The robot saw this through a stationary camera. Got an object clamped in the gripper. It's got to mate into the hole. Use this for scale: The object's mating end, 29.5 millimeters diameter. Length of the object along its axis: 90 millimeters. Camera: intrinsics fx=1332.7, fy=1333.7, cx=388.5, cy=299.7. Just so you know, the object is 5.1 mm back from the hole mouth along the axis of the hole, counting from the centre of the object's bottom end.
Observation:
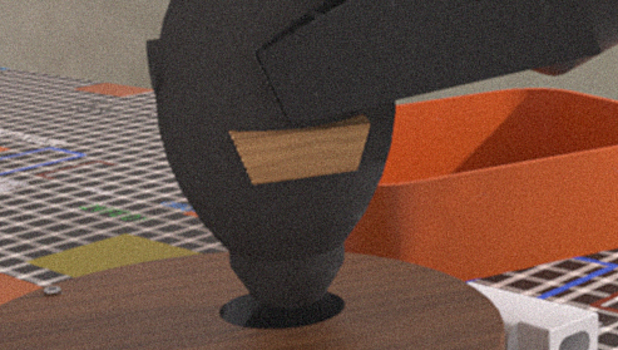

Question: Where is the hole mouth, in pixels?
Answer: (282, 307)
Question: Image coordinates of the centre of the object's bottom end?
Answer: (289, 289)
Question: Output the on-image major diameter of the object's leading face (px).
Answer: 76
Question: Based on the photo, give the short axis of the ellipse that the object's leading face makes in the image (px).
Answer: 36
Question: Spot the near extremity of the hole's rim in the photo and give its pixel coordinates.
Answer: (283, 328)
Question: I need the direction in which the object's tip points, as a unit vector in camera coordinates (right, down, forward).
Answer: [0.02, 0.87, 0.48]
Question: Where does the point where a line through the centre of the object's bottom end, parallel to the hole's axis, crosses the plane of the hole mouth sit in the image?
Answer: (290, 308)
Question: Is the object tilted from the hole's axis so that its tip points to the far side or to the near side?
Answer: far side
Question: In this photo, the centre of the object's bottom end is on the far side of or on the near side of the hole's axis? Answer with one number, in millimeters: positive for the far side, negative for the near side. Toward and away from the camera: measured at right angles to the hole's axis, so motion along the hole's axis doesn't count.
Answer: -1.0
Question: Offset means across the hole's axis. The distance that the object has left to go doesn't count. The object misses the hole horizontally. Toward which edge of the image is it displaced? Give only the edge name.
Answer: right
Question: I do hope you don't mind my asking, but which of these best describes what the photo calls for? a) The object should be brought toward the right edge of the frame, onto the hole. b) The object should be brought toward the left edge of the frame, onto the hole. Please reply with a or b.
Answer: b
